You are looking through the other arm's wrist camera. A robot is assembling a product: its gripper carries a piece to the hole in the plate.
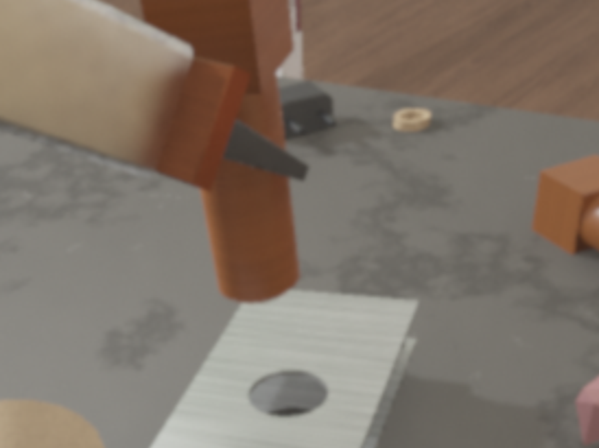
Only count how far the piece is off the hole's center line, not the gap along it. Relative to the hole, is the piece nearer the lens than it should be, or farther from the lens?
Farther
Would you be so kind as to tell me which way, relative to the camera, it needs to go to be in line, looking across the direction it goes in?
Toward the camera
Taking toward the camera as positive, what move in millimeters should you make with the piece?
2 mm
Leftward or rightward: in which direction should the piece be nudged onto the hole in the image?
Rightward
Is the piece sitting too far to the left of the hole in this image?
Yes
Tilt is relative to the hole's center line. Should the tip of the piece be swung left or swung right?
It should be swung left.
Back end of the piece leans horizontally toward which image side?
Left
